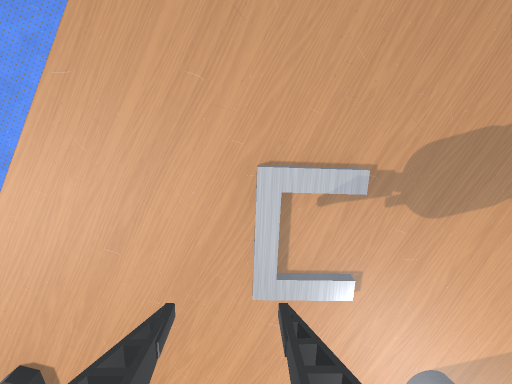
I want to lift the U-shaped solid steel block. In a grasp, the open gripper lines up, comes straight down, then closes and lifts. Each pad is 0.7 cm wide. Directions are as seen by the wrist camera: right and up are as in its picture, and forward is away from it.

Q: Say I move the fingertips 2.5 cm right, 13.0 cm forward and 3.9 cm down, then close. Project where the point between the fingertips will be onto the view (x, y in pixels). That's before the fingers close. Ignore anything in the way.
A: [263, 291]

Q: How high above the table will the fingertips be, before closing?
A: 0.5 cm

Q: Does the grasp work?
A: No.

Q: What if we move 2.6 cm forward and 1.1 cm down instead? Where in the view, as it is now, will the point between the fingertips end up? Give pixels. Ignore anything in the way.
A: [231, 308]

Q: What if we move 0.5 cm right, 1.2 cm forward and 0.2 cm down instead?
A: [237, 304]

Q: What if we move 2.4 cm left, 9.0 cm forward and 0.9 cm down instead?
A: [211, 274]

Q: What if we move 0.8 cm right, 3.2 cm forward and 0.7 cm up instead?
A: [244, 278]
